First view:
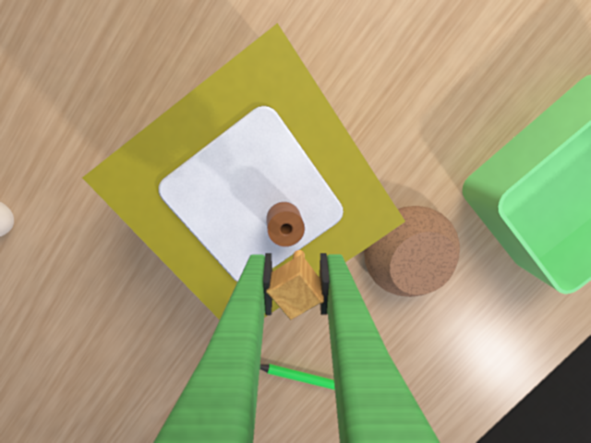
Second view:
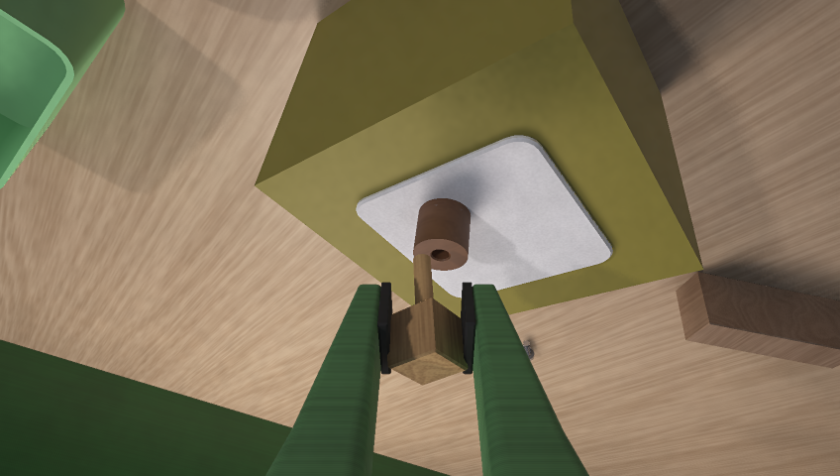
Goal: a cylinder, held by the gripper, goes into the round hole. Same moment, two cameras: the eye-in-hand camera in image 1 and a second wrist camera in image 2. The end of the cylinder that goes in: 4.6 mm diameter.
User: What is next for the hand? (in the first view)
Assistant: Tilt the cylinder's back end 9° right, pivoting on its tip. Shift the cylinder 2.4 mm left and 9.2 mm closer to the camera. Then slide it straight in.
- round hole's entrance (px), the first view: [286, 229]
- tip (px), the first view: [298, 255]
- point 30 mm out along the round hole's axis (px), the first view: [293, 260]
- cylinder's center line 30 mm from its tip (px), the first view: [295, 296]
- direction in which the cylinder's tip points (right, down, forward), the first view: [0.05, -0.36, 0.93]
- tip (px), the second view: [421, 259]
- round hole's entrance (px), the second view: [440, 255]
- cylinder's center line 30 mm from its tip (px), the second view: [428, 366]
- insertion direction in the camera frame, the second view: [0.10, -0.80, 0.59]
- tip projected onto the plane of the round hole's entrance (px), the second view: [424, 236]
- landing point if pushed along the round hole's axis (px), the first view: [296, 247]
